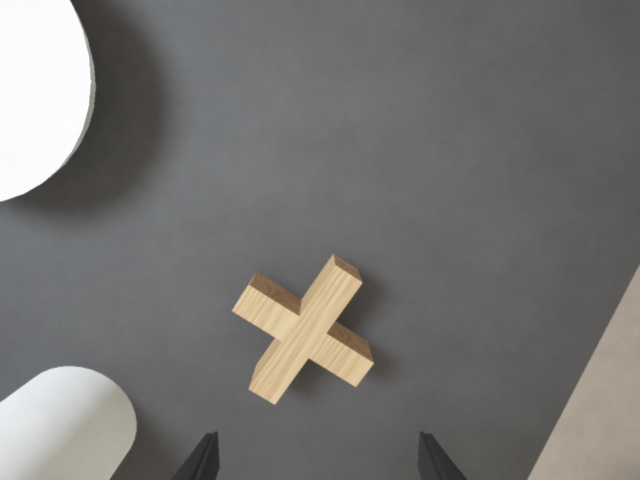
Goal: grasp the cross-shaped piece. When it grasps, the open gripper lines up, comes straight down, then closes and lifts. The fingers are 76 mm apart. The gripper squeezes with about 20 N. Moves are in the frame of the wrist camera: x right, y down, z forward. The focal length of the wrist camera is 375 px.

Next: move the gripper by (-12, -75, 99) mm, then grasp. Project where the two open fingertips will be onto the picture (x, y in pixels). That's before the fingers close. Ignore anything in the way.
(242, 248) and (360, 248)

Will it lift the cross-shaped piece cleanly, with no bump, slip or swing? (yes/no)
no
